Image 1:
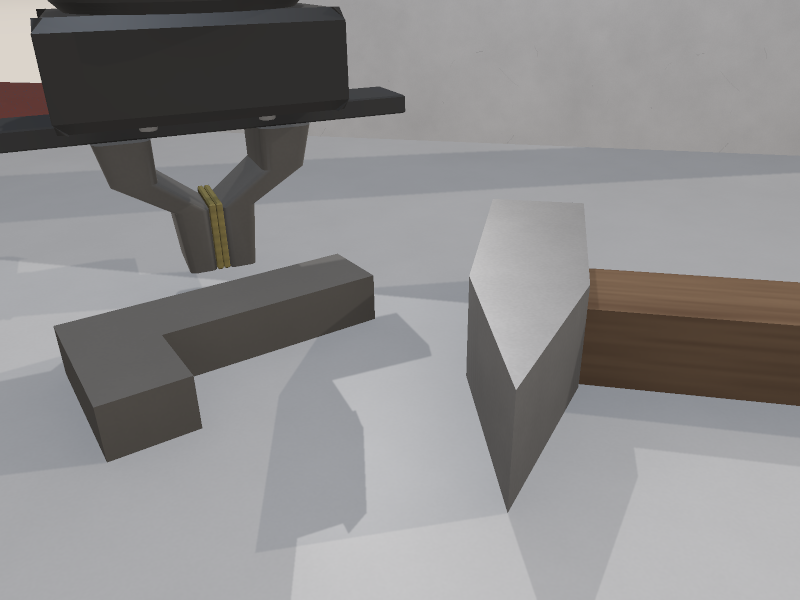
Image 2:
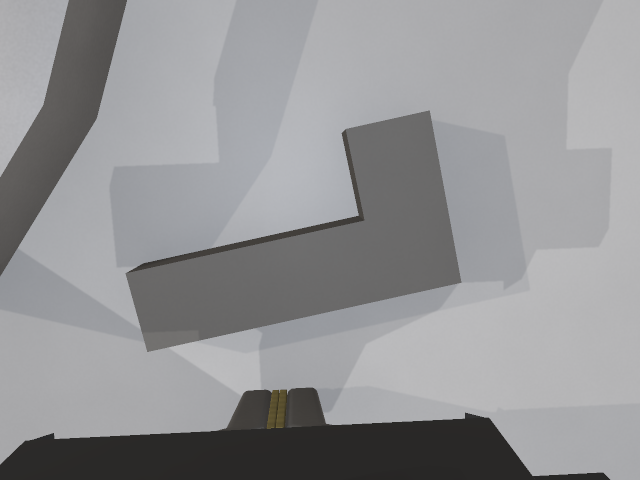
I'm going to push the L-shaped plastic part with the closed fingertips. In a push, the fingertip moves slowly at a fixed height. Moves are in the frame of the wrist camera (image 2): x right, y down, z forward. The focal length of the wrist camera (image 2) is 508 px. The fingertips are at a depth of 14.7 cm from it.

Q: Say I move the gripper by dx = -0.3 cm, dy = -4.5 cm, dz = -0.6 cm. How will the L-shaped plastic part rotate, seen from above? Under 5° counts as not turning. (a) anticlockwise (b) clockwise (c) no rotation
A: b
